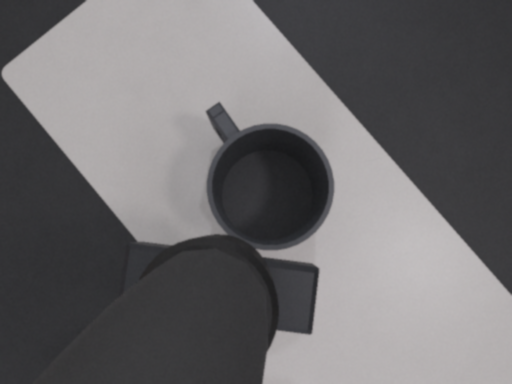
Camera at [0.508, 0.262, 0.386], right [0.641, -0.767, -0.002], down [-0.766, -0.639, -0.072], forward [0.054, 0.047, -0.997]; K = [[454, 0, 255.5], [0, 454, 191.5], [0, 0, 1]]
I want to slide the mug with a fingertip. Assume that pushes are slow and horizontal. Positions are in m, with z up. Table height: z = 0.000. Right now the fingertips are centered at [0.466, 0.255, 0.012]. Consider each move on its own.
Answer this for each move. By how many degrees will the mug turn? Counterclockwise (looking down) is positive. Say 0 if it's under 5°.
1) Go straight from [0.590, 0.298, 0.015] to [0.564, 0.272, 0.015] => -13
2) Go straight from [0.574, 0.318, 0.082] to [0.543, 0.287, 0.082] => 0
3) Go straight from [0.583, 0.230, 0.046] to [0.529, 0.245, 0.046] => -40
